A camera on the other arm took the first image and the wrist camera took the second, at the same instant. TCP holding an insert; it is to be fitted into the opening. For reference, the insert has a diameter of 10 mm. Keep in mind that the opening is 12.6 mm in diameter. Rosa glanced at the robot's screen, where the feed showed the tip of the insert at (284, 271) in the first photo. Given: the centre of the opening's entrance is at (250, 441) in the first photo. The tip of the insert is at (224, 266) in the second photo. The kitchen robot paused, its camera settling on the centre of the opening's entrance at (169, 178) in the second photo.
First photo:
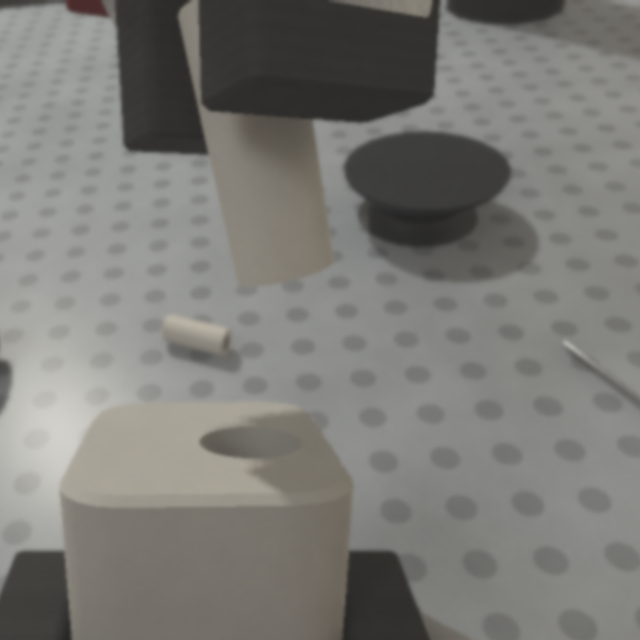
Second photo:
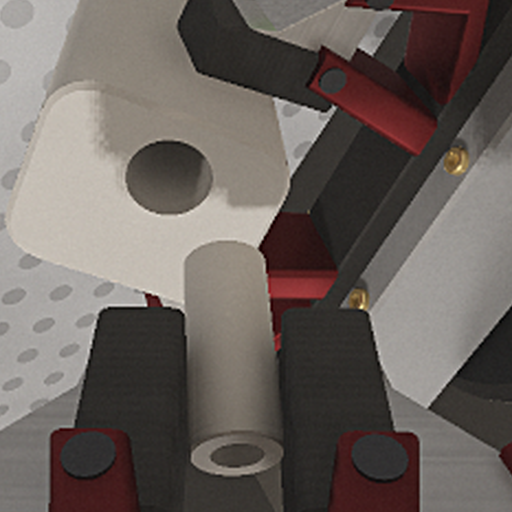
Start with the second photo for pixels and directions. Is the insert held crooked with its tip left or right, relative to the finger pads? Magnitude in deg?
4° left
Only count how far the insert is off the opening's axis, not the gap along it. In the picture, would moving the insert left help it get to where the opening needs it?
Yes
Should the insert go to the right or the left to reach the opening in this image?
The left
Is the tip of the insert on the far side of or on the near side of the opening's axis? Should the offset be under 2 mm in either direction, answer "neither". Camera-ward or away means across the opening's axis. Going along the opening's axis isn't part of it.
neither
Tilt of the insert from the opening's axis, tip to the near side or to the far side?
Near side
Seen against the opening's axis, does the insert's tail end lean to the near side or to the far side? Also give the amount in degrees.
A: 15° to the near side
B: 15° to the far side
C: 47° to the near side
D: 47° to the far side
B
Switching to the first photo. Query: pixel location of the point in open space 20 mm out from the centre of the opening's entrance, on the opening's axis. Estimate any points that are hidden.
(253, 272)
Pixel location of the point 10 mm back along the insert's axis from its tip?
(265, 167)
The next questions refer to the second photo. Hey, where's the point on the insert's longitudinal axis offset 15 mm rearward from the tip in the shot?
(231, 376)
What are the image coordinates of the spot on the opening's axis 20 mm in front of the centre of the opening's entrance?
(166, 263)
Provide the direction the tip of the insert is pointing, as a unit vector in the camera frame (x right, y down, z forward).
[-0.04, -0.73, 0.69]
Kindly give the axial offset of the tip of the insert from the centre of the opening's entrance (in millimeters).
20
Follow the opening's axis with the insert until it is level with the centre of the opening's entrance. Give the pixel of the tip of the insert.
(217, 179)
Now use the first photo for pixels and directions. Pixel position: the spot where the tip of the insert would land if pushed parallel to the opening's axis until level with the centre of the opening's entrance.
(278, 459)
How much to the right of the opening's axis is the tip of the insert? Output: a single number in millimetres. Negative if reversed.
+3
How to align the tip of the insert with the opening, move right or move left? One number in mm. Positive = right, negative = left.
-3
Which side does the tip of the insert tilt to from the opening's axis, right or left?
Right
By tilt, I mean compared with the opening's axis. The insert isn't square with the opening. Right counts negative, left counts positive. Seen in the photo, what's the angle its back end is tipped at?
13°
